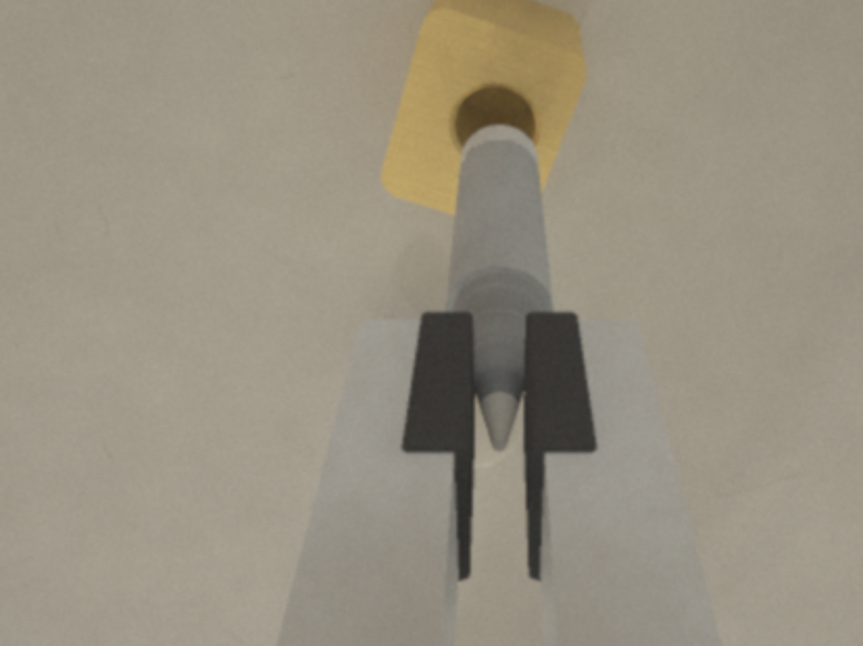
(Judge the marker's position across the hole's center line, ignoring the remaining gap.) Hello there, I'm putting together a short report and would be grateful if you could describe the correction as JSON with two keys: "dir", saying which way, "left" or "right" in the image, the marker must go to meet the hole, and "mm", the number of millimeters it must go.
{"dir": "left", "mm": 2.0}

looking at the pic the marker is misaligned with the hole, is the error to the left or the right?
to the right

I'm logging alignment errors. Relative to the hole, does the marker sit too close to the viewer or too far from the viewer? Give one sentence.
It sits too far from the viewer.

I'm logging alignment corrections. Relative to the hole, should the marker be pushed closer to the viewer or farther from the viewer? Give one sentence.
It should be pushed closer to the viewer.

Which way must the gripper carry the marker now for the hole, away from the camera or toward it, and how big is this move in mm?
Toward the camera, 3.3 mm.

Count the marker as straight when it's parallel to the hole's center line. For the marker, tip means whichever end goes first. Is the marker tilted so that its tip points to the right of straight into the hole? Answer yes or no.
no

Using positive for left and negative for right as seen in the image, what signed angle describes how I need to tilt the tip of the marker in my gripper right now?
-2.4°
